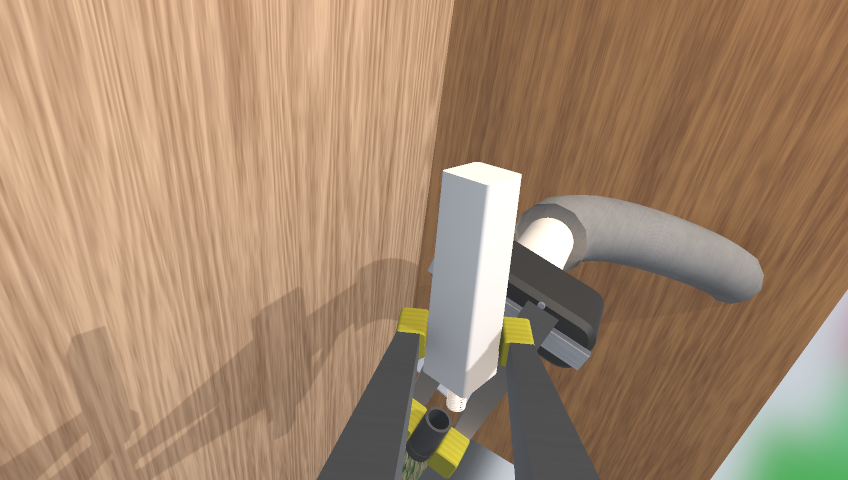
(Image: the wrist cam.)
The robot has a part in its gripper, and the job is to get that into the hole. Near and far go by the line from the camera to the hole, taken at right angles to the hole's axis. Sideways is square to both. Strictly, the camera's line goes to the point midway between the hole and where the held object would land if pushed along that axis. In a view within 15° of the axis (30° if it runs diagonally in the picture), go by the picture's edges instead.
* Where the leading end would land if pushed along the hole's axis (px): [442, 424]
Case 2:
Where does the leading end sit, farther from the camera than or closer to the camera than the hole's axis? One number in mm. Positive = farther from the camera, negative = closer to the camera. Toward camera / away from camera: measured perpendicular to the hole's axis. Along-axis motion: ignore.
-1
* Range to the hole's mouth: 20.0 cm
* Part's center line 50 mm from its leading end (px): [468, 299]
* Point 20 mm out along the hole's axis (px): [458, 390]
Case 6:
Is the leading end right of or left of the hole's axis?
Right
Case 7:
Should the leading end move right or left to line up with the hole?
Left
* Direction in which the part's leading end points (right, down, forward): [-0.06, 0.89, 0.45]
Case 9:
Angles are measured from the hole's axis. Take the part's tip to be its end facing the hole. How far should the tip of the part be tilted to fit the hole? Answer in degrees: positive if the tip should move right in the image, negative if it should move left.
-20°
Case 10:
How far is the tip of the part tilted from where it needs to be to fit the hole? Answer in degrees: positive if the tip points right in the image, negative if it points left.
+20°
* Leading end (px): [455, 405]
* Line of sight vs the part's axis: 45 degrees
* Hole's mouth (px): [438, 419]
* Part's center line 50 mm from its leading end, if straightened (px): [515, 320]
